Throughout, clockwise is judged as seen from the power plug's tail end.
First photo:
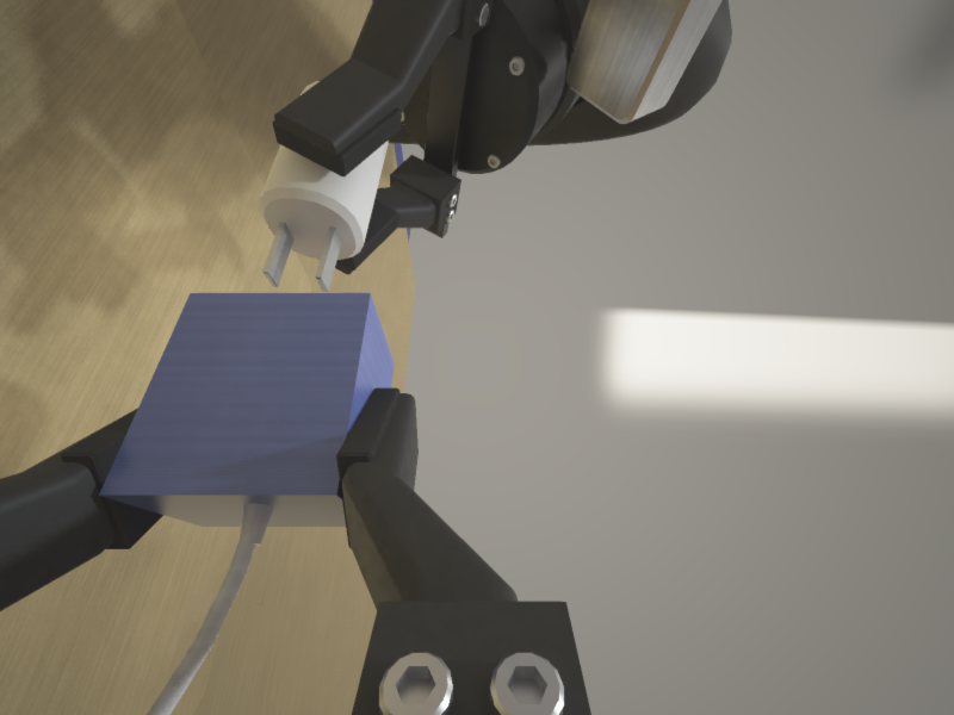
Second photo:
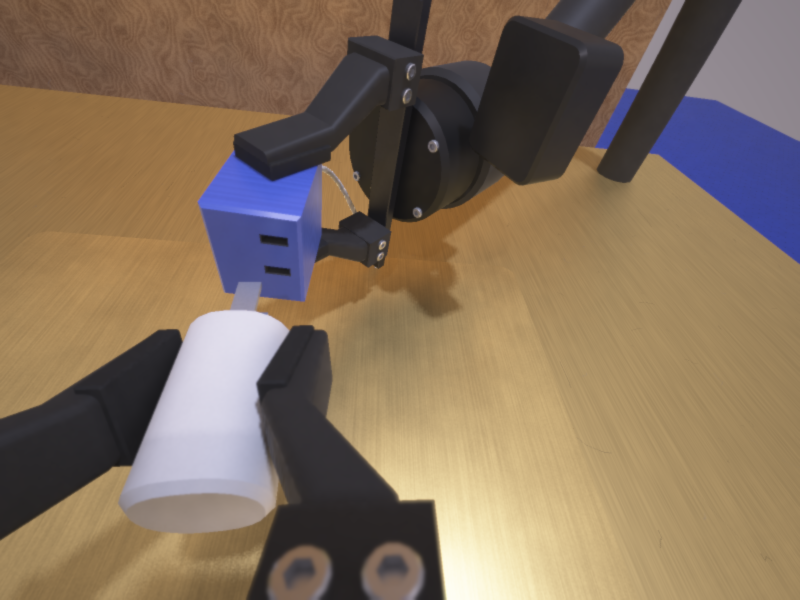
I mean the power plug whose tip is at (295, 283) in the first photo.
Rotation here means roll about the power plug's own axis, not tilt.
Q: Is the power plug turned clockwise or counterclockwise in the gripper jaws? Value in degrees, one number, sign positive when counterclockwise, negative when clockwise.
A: -7
